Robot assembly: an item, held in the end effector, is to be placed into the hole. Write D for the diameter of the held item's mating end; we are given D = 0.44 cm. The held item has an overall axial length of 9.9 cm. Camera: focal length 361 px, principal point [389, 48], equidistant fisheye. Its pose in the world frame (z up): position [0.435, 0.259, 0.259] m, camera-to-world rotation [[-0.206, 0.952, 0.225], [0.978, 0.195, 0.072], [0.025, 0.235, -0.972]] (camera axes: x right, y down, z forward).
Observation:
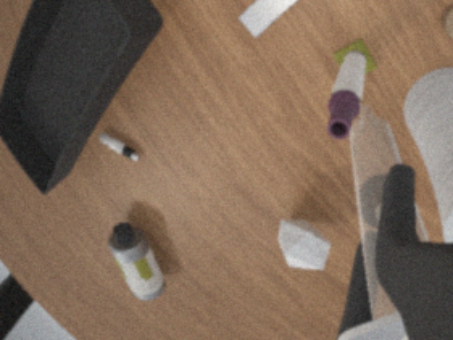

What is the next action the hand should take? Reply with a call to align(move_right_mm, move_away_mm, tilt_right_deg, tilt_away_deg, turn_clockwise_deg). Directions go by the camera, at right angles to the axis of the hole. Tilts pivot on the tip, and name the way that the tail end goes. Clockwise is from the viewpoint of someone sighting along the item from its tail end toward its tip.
align(-8.1, 16.8, -7, 1, 0)
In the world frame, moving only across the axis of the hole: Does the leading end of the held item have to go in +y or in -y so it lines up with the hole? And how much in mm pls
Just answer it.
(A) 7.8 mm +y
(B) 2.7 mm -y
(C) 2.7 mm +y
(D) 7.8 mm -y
D
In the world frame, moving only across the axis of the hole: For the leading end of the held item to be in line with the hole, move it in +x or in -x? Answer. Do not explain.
+x
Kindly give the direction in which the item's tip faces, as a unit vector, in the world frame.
[0.02, -0.12, -0.99]
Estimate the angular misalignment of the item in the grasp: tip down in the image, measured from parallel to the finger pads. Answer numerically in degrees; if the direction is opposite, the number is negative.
3
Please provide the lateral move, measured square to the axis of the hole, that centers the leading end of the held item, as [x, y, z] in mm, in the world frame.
[16.9, -7.8, 0.0]
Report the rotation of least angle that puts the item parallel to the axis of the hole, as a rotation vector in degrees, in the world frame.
[7, 1, 0]
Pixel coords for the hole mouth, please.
[338, 129]
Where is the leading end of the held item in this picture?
[365, 109]
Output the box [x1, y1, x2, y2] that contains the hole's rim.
[330, 121, 347, 136]
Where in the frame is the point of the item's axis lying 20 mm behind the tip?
[370, 136]
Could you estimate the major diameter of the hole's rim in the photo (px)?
17
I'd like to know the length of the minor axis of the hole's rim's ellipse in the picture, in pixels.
15
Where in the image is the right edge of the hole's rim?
[347, 130]
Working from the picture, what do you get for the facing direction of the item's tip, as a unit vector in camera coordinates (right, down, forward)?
[-0.15, -0.24, 0.96]
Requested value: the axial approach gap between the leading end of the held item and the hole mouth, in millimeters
14.7
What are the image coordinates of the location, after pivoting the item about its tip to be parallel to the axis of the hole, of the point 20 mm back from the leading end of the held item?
[362, 136]
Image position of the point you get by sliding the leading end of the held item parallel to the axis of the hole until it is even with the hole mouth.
[366, 93]
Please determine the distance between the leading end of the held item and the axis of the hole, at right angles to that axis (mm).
18.7
